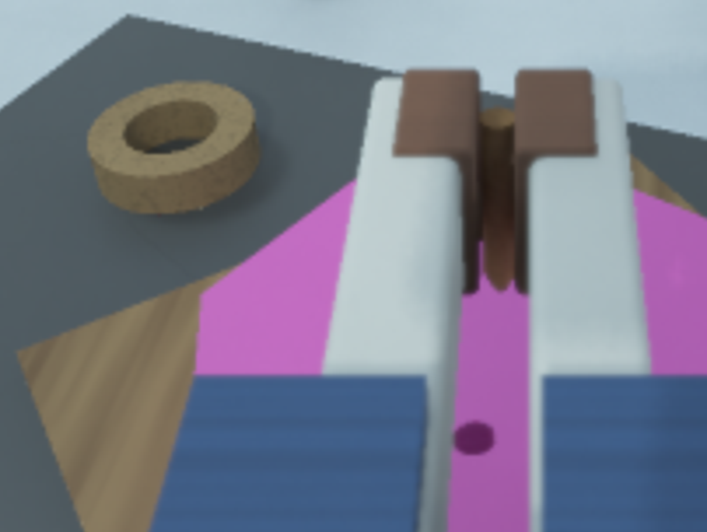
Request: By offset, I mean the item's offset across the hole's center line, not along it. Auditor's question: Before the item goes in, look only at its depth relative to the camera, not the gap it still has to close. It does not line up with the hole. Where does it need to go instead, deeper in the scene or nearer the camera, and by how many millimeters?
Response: Nearer the camera, 4.9 mm
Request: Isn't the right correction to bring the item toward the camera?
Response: Yes
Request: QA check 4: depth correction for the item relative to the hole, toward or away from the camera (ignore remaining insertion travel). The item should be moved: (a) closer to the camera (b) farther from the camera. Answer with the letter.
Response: a
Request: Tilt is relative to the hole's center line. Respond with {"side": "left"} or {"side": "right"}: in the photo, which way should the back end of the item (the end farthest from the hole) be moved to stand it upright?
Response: {"side": "left"}
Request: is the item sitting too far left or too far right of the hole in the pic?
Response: too far right
